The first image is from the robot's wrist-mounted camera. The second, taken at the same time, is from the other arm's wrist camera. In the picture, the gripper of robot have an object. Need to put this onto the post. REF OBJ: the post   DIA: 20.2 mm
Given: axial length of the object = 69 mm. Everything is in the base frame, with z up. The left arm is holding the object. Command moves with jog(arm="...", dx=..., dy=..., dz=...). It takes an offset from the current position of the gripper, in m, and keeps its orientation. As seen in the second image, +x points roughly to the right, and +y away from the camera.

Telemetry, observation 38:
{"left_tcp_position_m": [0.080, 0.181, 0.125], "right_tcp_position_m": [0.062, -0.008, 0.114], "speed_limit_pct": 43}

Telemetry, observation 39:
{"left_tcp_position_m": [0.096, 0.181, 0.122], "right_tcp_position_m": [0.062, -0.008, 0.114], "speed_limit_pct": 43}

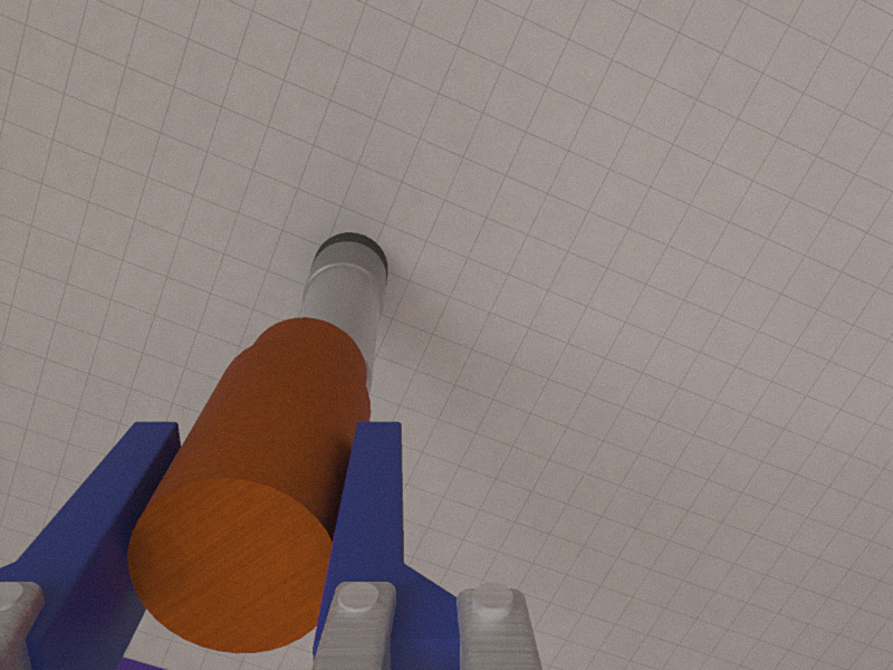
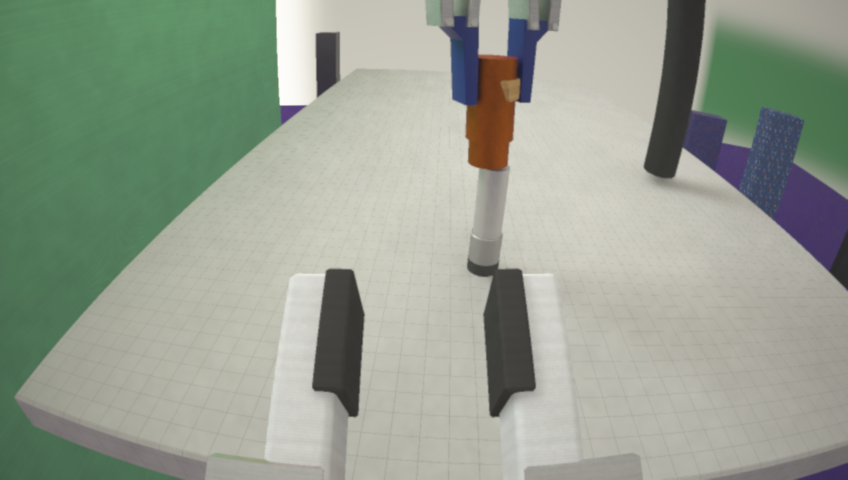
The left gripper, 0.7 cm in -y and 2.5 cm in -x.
jog(arm="left", dx=-0.025, dy=-0.007, dz=0.000)

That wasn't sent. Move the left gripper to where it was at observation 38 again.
jog(arm="left", dx=-0.016, dy=0.000, dz=0.003)
